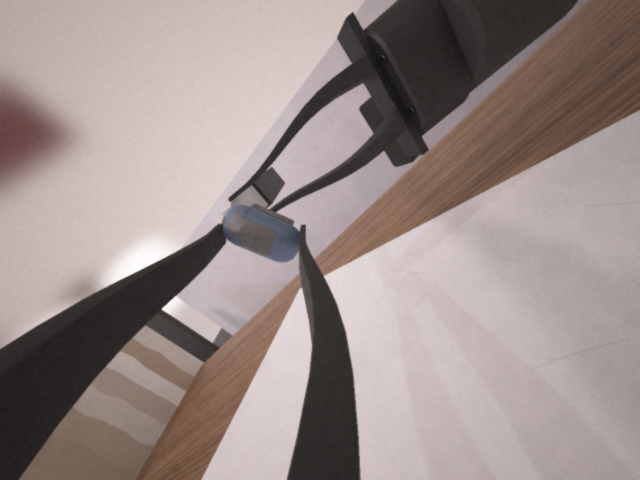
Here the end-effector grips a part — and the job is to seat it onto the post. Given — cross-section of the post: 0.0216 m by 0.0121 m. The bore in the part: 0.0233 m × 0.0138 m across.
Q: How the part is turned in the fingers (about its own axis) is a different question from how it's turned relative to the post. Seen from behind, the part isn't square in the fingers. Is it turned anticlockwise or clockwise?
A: clockwise

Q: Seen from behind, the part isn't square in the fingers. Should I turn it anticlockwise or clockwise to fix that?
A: anticlockwise

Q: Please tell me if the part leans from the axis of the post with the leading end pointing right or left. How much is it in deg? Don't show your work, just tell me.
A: 1 degree right

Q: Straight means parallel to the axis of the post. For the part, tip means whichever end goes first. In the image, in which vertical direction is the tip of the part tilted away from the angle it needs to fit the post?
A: Down

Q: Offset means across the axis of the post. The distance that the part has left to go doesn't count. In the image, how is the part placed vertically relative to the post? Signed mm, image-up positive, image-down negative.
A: -3 mm

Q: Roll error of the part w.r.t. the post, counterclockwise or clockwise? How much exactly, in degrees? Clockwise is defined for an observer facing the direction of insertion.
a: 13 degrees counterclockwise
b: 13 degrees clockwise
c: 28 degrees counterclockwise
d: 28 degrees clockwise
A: c

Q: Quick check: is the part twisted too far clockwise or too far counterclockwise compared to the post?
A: counterclockwise
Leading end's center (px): (269, 224)
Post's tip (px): (235, 219)
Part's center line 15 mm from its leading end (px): (264, 232)
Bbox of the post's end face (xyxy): [221, 206, 248, 232]
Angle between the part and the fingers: 3 degrees
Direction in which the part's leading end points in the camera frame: [0.04, -0.36, 0.93]
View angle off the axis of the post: 27 degrees
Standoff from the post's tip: 0.001 m
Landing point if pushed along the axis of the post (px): (269, 224)
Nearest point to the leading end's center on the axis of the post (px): (234, 220)
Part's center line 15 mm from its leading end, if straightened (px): (264, 233)
